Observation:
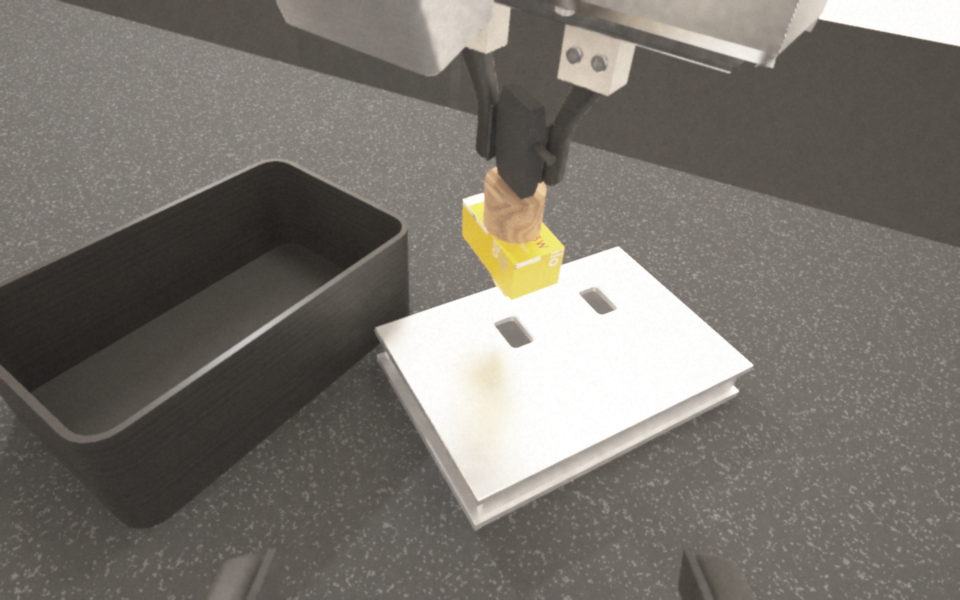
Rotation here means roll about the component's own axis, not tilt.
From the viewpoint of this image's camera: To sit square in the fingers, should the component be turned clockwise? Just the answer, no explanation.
No
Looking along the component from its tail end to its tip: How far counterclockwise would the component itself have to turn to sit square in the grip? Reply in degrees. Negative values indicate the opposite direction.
26
